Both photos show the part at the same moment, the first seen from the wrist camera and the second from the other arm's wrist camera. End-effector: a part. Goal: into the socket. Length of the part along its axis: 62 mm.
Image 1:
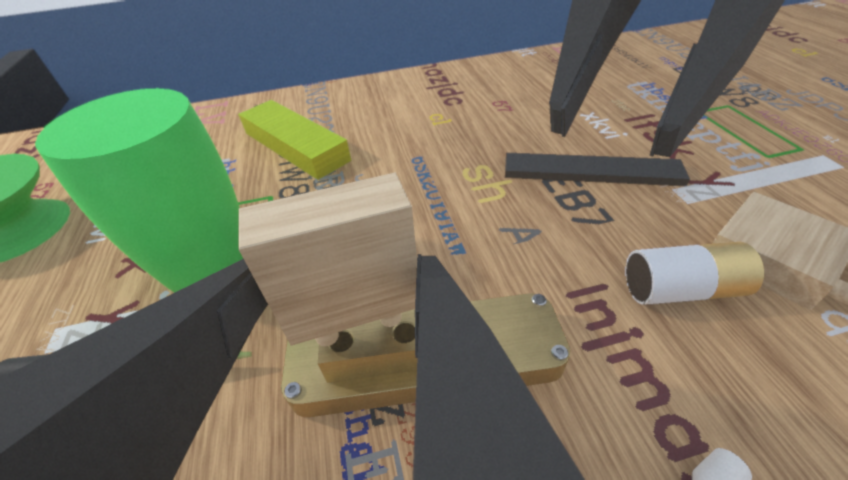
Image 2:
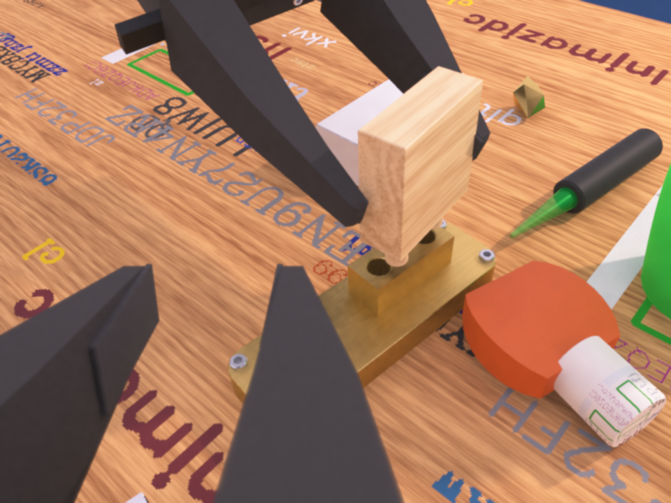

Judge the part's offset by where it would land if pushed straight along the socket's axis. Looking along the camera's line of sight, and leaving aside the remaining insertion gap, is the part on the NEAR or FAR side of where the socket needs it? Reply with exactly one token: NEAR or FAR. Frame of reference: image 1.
FAR

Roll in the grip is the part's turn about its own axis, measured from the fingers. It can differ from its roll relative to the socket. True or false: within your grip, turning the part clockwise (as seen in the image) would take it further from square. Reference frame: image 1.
False

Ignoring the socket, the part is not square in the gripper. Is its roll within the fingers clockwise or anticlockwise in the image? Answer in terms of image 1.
Anticlockwise

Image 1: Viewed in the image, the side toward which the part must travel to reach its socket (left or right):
Right

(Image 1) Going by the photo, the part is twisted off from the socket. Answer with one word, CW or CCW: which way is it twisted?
CCW

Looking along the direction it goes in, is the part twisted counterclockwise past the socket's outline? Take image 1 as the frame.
Yes.

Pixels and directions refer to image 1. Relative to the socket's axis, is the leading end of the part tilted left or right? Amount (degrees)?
left, 0.5°

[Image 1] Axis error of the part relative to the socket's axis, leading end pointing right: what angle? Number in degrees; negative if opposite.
-0.5
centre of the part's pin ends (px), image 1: (359, 327)
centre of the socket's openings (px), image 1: (372, 336)
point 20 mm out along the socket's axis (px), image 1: (364, 306)
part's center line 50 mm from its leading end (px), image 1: (332, 236)
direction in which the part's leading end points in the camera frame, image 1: [0.05, 0.70, 0.71]
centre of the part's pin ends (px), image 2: (414, 240)
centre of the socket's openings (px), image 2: (402, 250)
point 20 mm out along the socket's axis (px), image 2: (403, 212)
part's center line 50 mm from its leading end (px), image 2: (421, 134)
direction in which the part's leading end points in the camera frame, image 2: [0.05, 0.70, 0.71]
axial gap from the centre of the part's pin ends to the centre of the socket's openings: 4.0 mm
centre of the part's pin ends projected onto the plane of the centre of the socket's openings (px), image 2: (414, 247)
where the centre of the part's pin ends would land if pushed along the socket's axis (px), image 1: (361, 333)

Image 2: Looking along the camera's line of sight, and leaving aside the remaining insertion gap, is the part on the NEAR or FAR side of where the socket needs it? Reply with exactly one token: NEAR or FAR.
FAR
